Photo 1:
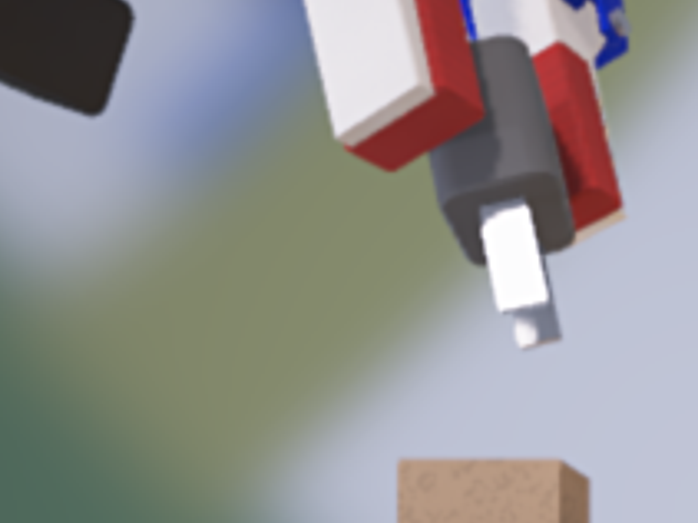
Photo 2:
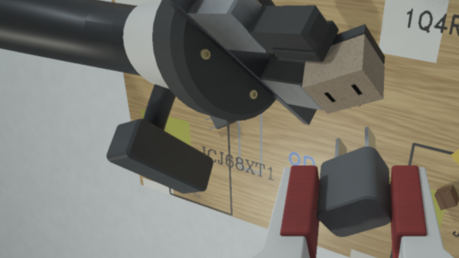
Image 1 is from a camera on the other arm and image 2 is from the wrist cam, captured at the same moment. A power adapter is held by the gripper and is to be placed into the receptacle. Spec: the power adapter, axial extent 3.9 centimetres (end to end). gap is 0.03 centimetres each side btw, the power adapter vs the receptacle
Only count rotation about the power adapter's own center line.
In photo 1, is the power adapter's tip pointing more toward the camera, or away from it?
Toward
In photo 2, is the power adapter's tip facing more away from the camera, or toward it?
Away
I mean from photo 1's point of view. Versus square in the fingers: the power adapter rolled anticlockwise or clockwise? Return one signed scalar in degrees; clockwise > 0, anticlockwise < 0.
27.3
